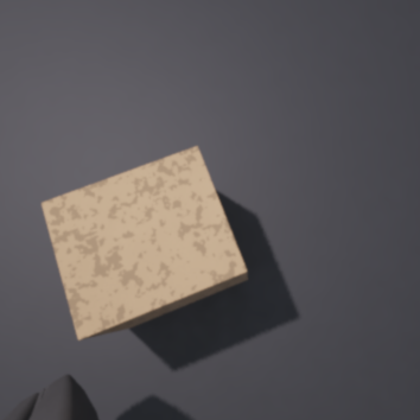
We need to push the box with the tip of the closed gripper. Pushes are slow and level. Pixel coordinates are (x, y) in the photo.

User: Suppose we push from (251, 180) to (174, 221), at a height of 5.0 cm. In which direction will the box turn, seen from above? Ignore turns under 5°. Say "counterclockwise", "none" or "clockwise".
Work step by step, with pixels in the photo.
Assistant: In the photo, it goes mostly left.
The center of mass is at (159, 246). Projected to the push's height, it's at (146, 238).
The push's line passes through the center of mass.
Pushing left, through the center of mass, slides it with almost no turn.
Answer: none
